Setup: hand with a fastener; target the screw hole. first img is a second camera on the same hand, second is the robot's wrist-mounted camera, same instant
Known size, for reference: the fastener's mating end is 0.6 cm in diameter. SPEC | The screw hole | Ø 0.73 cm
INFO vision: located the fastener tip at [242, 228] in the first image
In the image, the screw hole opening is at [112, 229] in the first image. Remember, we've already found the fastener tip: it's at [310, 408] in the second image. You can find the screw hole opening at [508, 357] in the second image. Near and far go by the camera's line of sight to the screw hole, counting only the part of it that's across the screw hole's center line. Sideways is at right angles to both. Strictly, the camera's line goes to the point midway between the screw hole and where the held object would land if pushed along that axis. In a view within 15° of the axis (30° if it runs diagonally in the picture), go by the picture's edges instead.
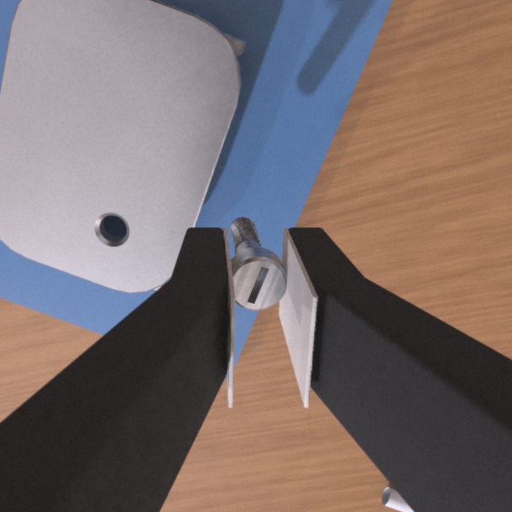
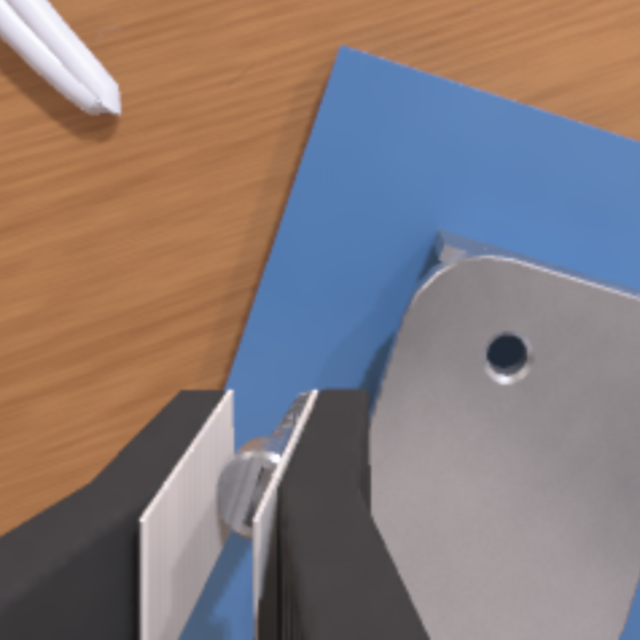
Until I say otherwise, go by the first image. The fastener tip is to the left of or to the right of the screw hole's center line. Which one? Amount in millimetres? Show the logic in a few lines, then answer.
Tip at [242, 228], screw hole at [112, 229]
Gap along the axis ≈ 7.3 mm
Pushed straight in, it lands at [244, 219]
Its miss has a component of 110.3 px to the right
Scale that way ≈ 3.96 px/mm
Offset = 110.3 / 3.96 = 27.9 mm
Final answer: Right, 27.9 mm
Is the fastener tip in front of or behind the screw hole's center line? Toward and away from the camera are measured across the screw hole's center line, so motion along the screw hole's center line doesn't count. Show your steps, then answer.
The first image: tip at [242, 228], screw hole at [112, 229]
The second image: tip at [310, 408], screw hole at [508, 357]
Let g be the gap along the axis, d the offset away from the first image's camera, and s the offset to the right in the first image
s ≈ 27.8 mm
In the first image it looks -20.4 mm out along the axis: 0.41 g + 0.89 d - 0.2 s = -20.4
In the second image it looks -5.9 mm out along the axis: 0.36 g - 0.58 d - 0.73 s = -5.9
Solving: g = 7.5 mm, d = -20.1 mm
Final answer: In front
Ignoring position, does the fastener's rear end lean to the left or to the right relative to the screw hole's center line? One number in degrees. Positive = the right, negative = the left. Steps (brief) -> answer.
Tip at [242, 228]
30 mm back along its center line: [257, 283]
If it were straight, that would be at [231, 276]
The difference has a component of 25.2 px to the right
At about 5.2 px/mm, that's 25.2 / 5.2 = 4.8 mm
Its rear end leans asin(4.8 / 30) = 9° that way, so its tip points to the left
Final answer: 9
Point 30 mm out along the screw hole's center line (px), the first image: [73, 273]
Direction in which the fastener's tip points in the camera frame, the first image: [-0.03, -0.44, 0.90]
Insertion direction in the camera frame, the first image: [0.13, -0.40, 0.91]
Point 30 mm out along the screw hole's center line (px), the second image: [539, 430]
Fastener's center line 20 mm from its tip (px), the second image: [278, 461]
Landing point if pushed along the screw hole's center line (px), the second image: [312, 391]
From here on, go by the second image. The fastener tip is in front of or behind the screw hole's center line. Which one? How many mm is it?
Behind, 0.1 mm
